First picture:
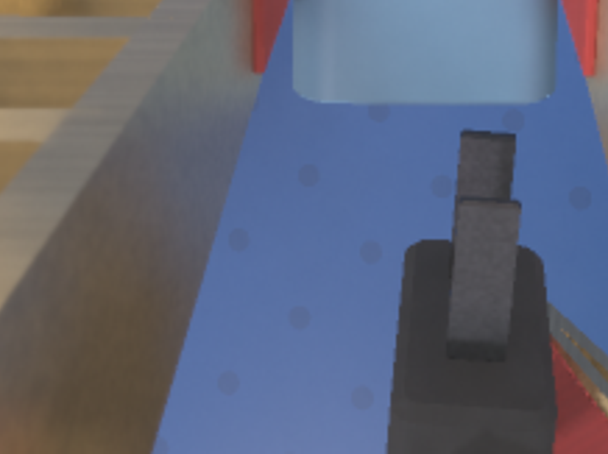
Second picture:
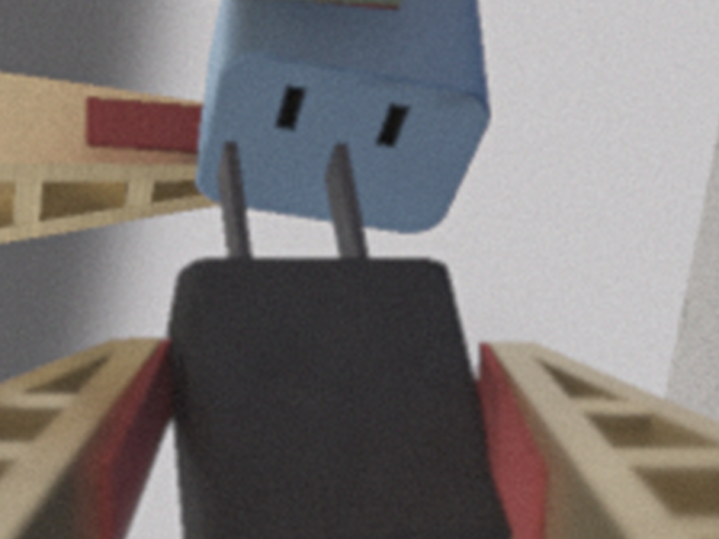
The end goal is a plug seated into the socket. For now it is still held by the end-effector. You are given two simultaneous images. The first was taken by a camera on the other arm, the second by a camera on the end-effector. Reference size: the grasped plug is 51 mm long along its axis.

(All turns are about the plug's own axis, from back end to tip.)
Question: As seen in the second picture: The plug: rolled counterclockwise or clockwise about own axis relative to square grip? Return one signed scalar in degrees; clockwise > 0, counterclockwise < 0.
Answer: +11

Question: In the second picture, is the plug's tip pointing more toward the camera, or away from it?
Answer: Away

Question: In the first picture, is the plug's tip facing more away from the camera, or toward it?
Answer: Toward
